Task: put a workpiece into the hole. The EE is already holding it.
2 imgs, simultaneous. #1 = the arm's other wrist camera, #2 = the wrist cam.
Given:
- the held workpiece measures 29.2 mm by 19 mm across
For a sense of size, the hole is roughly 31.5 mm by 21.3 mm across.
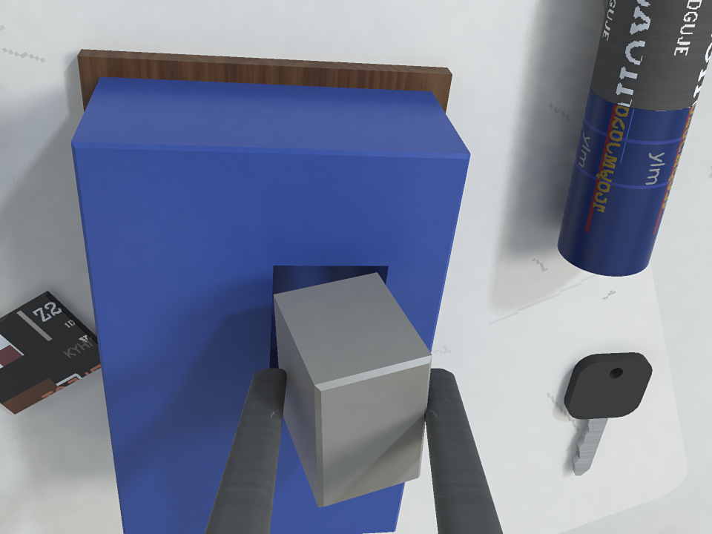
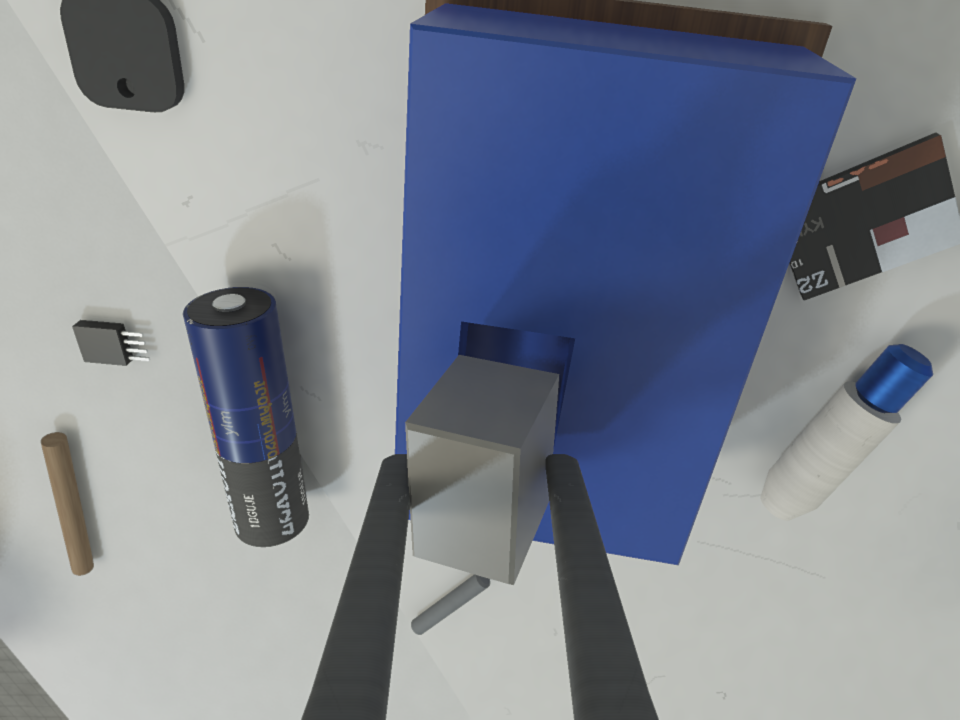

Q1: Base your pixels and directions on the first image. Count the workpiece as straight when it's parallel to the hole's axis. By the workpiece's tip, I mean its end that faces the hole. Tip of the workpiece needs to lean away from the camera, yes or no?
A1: Yes
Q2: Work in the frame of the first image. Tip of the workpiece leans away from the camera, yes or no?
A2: No
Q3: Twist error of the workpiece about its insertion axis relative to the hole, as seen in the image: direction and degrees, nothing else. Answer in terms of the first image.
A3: counterclockwise 5.3°
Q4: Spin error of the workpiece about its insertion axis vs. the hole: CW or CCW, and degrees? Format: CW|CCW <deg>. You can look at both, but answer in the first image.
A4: CCW 5.3
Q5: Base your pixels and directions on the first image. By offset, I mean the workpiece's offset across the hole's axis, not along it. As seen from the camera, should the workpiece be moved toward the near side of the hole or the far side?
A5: far
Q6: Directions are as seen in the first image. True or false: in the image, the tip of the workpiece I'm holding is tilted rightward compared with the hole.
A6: False
